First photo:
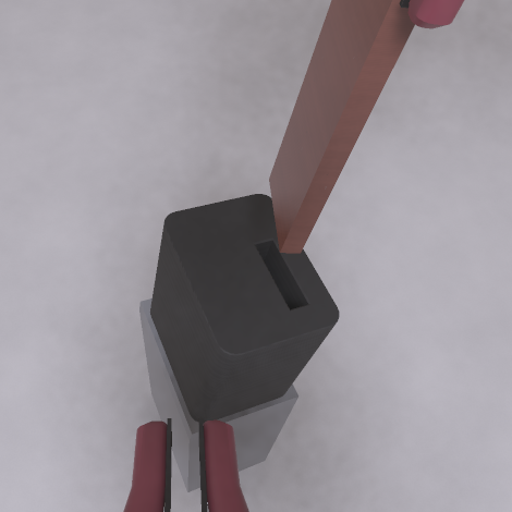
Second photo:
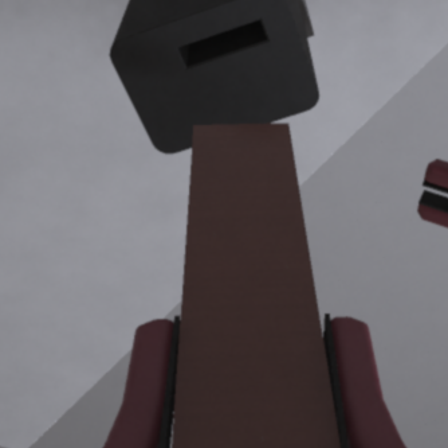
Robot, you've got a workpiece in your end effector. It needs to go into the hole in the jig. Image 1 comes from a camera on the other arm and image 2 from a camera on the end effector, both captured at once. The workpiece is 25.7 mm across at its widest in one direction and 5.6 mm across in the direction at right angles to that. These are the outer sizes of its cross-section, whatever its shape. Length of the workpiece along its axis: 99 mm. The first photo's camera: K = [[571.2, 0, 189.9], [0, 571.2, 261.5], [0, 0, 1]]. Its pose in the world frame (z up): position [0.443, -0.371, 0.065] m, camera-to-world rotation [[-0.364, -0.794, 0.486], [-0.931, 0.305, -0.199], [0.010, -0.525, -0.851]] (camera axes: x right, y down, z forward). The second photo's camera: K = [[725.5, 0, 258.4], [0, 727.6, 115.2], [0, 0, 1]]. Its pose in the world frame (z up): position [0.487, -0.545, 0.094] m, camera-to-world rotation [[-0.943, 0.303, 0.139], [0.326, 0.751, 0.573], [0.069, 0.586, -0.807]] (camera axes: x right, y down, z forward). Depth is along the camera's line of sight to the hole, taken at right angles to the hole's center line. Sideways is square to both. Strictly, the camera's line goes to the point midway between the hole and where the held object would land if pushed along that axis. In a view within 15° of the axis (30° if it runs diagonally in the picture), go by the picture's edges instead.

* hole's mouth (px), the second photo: (222, 44)
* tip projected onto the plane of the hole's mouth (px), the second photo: (240, 74)
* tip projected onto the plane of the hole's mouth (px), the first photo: (253, 285)
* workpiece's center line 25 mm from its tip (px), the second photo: (243, 185)
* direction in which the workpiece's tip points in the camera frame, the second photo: [-0.04, -0.49, 0.87]
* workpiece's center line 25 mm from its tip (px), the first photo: (310, 151)
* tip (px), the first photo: (283, 215)
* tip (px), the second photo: (241, 132)
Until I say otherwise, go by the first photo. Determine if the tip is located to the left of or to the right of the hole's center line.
left
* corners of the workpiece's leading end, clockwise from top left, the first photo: (268, 179), (287, 180), (300, 253), (279, 253)
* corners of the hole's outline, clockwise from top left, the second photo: (177, 48), (260, 20), (267, 40), (186, 68)
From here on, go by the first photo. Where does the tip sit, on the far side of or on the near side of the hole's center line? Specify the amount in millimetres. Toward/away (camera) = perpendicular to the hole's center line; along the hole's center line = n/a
near side, 10 mm
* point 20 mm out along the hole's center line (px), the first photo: (298, 237)
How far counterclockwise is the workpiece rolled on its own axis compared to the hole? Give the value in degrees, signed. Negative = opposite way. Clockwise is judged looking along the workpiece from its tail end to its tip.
-19.3
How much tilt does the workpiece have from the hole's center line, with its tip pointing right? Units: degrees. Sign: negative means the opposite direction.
+0.3
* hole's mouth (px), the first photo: (281, 272)
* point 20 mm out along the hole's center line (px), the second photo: (221, 72)
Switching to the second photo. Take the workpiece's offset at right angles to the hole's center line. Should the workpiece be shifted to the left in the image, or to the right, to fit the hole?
It should be shifted to the left.
